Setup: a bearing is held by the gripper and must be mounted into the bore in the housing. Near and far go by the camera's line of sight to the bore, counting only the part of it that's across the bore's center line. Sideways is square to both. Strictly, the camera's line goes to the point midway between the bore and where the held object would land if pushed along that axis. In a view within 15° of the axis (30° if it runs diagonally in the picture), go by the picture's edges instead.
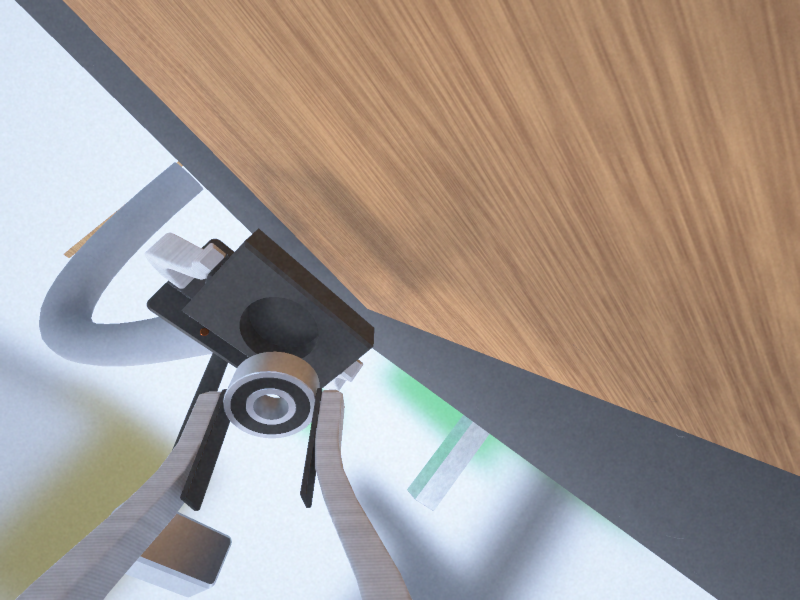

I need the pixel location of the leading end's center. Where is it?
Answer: [276, 385]
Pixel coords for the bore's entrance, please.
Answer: [279, 331]
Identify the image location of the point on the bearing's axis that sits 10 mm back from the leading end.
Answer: [271, 406]
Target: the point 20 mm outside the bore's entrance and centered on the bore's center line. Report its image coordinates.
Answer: [263, 363]
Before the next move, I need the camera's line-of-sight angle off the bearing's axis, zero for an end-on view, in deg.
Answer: 42 degrees
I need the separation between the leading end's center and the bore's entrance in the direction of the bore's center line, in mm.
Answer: 20.0 mm
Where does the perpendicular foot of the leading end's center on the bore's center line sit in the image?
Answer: [263, 363]
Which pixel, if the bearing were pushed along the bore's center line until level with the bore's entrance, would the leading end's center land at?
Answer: [290, 352]
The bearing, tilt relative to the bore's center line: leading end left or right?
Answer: left
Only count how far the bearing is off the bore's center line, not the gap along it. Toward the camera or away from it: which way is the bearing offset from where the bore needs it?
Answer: Away
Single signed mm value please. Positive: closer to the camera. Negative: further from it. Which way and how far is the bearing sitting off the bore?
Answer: -7.6
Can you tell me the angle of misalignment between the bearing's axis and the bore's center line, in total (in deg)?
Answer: 5 degrees
